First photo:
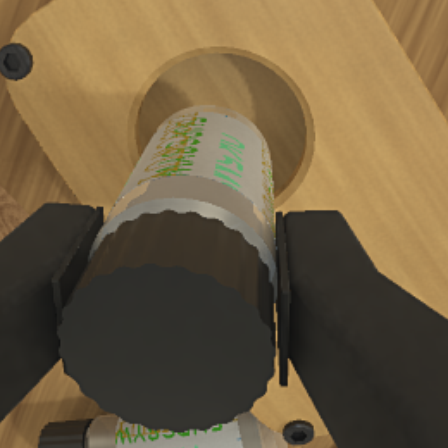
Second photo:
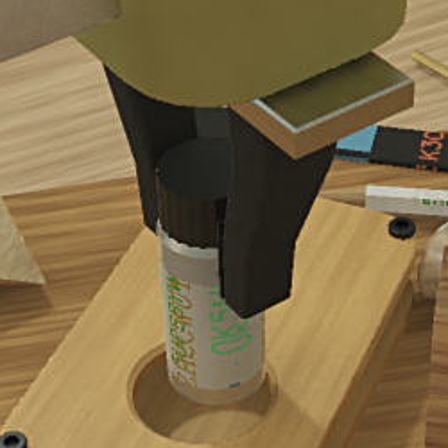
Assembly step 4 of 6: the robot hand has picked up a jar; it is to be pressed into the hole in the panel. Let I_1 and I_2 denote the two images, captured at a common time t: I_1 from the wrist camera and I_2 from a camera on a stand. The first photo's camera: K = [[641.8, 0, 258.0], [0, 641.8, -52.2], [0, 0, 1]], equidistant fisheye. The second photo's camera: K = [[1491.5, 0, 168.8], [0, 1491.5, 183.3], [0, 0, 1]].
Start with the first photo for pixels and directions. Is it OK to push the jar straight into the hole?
Yes. It's lined up and straight, so slide it straight in.
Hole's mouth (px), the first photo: (220,139)
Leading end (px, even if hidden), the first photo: (209,160)
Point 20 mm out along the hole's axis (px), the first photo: (212,178)
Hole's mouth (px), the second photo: (202,386)
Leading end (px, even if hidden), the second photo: (217,375)
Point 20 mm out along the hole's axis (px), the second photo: (197,320)
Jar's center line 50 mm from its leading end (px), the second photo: (208,196)
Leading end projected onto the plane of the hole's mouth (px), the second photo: (217,385)
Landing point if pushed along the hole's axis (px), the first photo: (210,155)
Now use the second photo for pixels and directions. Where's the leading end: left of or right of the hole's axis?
Right
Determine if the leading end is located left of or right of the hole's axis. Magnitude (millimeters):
Right, 3 mm
